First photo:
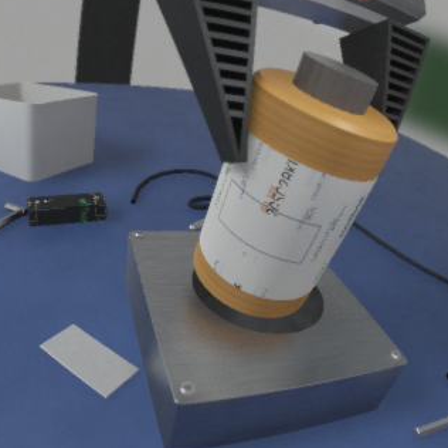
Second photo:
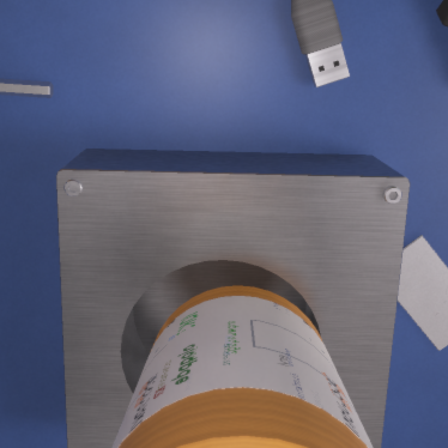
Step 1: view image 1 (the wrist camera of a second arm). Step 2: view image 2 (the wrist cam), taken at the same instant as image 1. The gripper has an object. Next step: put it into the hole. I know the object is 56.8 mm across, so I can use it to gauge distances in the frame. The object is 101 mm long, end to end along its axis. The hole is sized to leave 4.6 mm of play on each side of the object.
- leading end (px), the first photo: x=250, y=273
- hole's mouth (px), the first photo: x=259, y=287
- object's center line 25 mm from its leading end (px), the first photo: x=269, y=232
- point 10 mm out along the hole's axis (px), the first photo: x=264, y=270
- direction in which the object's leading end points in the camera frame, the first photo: [-0.23, 0.71, 0.67]
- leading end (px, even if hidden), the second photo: x=238, y=372
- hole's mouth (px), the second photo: x=221, y=354
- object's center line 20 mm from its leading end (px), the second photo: x=239, y=403
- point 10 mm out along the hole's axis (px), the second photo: x=222, y=372
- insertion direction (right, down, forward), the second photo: [0.00, -0.22, 0.98]
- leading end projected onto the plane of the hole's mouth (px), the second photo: x=237, y=360
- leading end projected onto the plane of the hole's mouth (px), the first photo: x=247, y=284
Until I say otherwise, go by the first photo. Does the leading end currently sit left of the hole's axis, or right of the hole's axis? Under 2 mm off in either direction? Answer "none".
left
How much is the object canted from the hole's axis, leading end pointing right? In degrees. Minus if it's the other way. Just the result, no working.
-8.0
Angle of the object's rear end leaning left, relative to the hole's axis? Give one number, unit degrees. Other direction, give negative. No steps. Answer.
-8.0
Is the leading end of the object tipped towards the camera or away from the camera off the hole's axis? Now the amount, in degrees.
7.9° away
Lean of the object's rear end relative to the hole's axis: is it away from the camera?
no
